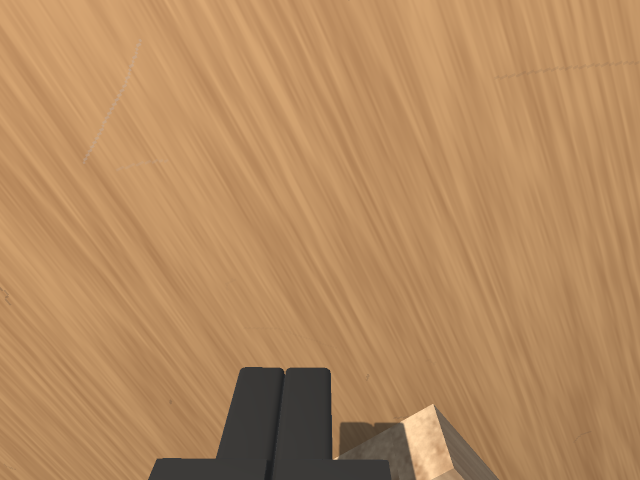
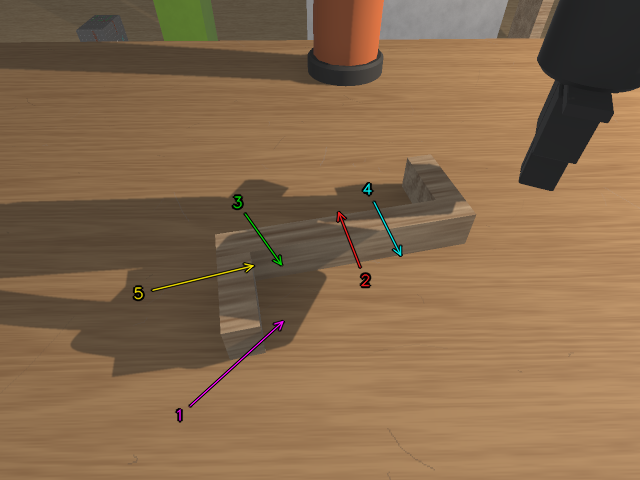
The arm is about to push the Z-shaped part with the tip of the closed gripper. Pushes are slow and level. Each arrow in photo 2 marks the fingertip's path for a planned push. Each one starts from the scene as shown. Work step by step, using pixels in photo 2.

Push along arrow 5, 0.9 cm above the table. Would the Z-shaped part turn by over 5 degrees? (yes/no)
Center of mass: (348, 239)
Path: (152, 290) to (252, 265)
Looking along the push, its line passes 0.1 cm left of the center of mass.
That leaves almost no lever to turn it.
Answer: no

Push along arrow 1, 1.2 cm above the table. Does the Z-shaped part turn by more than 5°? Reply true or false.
Center of mass: (348, 239)
Path: (190, 405) to (282, 321)
Looking along the push, its line passes 1.1 cm right of the center of mass.
The fingertip meets that side 54° from head-on, so it slides along it, and the force ends up near the center of mass.
Answer: false
